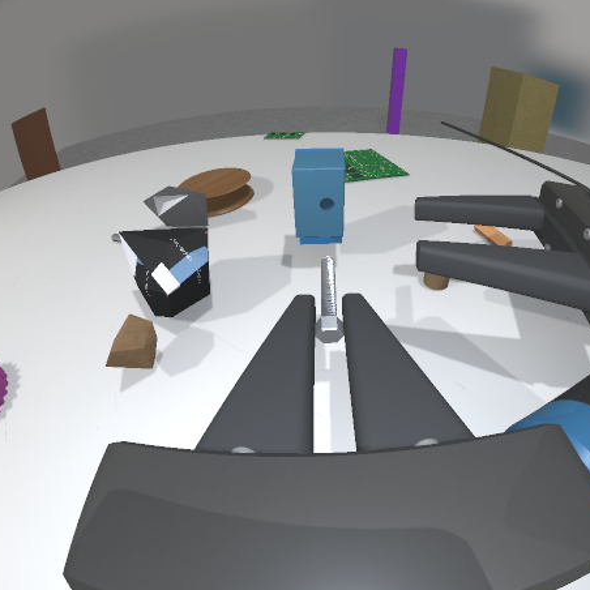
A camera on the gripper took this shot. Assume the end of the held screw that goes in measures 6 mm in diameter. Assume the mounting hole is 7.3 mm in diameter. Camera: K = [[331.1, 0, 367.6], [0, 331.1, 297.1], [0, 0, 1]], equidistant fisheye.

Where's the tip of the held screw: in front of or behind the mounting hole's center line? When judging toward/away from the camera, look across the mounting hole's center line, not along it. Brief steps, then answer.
Tip at [327, 261], mounting hole at [327, 204]
Gap along the axis ≈ 38.2 mm
Pushed straight in, it lands at [326, 217]
Its miss has a component of 13.2 px away from the viewer
Scale that way ≈ 1.71 px/mm
Offset = 13.2 / 1.71 = 7.7 mm
Answer: behind
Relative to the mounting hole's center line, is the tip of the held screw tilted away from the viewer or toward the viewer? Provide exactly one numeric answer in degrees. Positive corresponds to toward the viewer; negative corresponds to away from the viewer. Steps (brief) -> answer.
Tip at [327, 261]
30 mm back along its center line: [329, 318]
If it were straight, that would be at [329, 311]
The difference has a component of 7.4 px away from the viewer
At about 1.92 px/mm, that's 7.4 / 1.92 = 3.9 mm
Its rear end leans asin(3.9 / 30) = 7° that way, so its tip points toward the viewer
Answer: 7
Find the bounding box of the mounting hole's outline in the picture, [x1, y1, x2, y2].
[319, 198, 334, 210]
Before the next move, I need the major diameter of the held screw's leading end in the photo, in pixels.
13
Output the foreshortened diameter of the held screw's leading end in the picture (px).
10
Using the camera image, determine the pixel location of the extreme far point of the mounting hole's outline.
[327, 210]
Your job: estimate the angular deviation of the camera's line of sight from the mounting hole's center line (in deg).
27
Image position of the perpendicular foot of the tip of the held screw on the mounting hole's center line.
[327, 246]
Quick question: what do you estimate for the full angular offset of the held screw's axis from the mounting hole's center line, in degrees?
7
